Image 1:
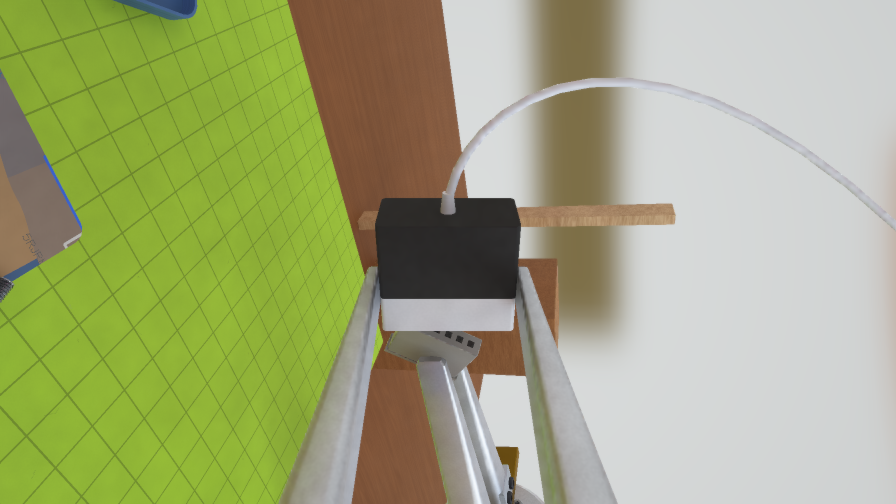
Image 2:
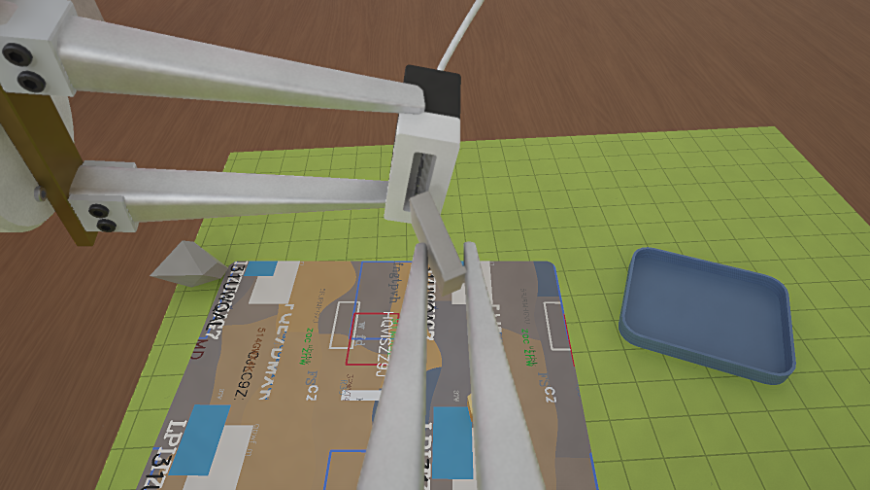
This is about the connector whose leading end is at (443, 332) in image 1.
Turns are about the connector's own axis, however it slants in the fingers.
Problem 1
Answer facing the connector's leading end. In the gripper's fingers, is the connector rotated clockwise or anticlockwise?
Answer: Anticlockwise
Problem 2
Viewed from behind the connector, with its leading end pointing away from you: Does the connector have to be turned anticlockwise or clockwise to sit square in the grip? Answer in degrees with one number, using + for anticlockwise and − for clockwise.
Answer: 2.6
